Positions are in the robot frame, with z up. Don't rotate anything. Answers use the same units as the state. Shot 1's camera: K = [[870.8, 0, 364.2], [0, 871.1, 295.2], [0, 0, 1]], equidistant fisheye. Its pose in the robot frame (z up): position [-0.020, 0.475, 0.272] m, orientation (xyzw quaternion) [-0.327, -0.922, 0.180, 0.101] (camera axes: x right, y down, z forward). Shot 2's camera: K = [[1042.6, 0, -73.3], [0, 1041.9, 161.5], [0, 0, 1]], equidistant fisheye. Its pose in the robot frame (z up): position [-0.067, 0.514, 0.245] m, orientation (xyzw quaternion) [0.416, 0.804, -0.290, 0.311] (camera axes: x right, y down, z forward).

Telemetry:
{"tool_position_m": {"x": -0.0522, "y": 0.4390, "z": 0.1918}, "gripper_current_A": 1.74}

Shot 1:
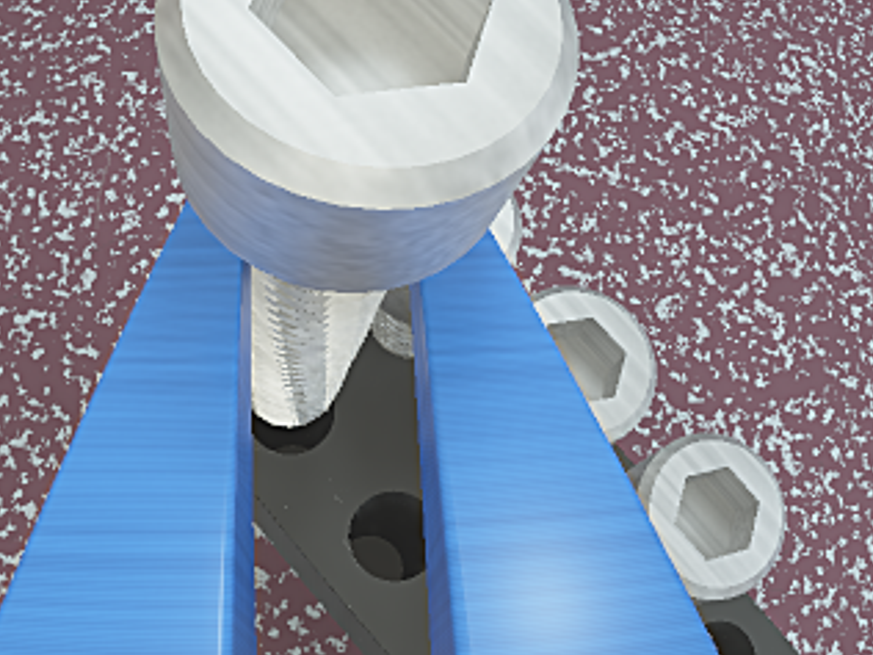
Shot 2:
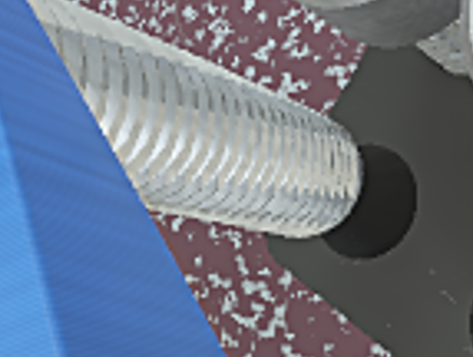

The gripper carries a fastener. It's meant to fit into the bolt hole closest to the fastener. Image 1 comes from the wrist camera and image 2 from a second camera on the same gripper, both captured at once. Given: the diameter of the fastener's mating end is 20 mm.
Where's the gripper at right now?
{"x": -0.0522, "y": 0.4390, "z": 0.1918}
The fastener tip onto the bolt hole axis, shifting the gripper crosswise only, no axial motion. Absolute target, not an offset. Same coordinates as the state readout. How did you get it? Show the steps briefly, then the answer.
Now at {"x": -0.0522, "y": 0.4390, "z": 0.1918}
Move by {"x": 0.0001, "y": 0.0001, "z": 0.0000}
x: -0.0522 + 0.0001 = -0.0521
y: 0.4390 + 0.0001 = 0.4391
z: 0.1918 + 0.0000 = 0.1918
Answer: {"x": -0.0521, "y": 0.4391, "z": 0.1918}
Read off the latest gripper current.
1.74 A
